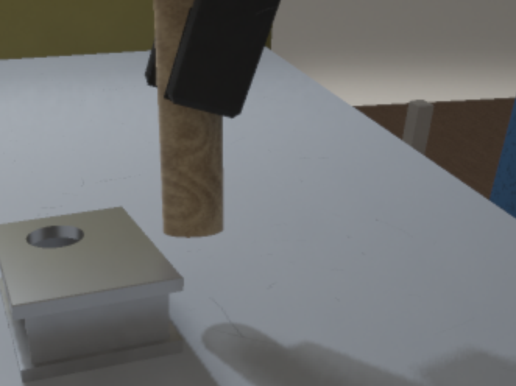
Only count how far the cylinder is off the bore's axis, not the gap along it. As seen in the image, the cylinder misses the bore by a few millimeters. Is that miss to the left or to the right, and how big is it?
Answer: To the right, 44 mm
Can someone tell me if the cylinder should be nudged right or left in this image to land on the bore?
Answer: It should be nudged left.
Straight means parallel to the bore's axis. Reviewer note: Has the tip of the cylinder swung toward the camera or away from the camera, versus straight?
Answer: The tip has swung 9° toward the camera.
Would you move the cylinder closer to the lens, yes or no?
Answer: No
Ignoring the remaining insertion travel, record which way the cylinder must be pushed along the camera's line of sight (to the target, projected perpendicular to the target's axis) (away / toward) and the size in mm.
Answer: Away, 7 mm
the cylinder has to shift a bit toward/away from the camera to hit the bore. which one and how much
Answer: away, 7 mm
